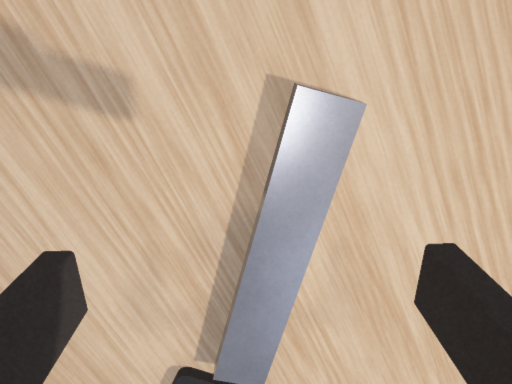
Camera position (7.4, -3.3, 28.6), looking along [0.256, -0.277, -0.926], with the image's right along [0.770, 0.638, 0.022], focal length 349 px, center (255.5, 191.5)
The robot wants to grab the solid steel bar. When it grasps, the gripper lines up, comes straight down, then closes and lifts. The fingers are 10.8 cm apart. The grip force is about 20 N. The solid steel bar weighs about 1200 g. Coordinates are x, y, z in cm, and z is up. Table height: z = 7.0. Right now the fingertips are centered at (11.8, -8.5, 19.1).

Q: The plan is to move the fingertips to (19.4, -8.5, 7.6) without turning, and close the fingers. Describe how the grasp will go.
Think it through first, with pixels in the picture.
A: Open fingertips: (256, 234) and (413, 231)
Their height above the table: 0.6 cm
Way in: a finger hits the solid steel bar at (254, 254).
Answer: A finger hits the solid steel bar on the way in.
